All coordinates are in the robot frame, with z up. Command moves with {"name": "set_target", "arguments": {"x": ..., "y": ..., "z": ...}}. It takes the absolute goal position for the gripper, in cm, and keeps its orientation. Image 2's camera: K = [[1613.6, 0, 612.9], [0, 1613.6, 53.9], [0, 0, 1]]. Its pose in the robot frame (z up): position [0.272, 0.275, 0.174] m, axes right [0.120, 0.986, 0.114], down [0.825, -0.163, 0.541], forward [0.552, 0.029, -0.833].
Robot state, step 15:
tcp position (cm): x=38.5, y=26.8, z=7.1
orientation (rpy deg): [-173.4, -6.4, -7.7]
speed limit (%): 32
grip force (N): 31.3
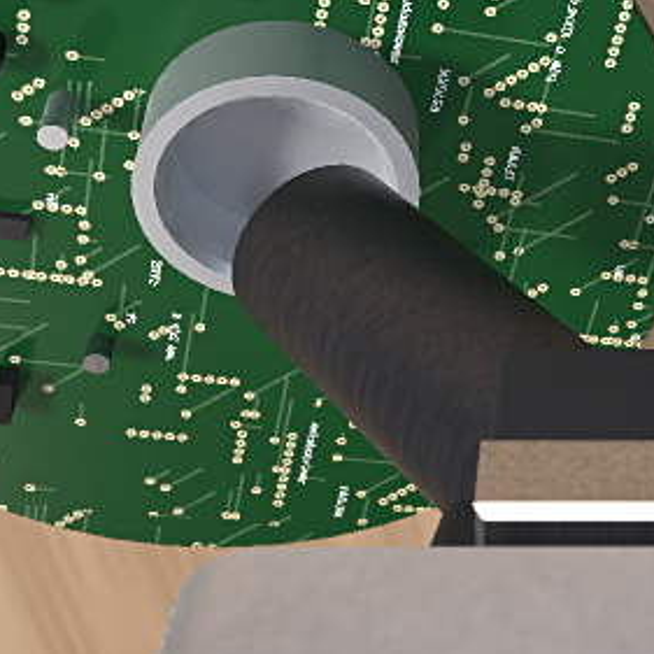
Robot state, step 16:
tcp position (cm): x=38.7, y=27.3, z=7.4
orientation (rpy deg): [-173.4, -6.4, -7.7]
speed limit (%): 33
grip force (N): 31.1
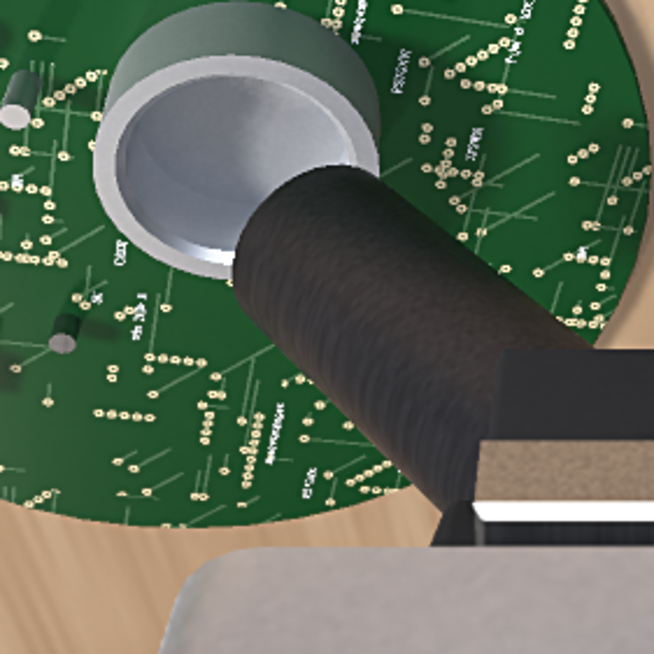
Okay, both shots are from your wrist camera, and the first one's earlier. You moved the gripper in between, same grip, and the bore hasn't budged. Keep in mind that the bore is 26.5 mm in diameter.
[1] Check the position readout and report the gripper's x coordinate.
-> 38.7
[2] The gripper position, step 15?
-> x=38.5, y=26.8, z=7.1
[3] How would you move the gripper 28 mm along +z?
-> {"name": "set_target", "arguments": {"x": 38.7, "y": 27.3, "z": 10.2}}
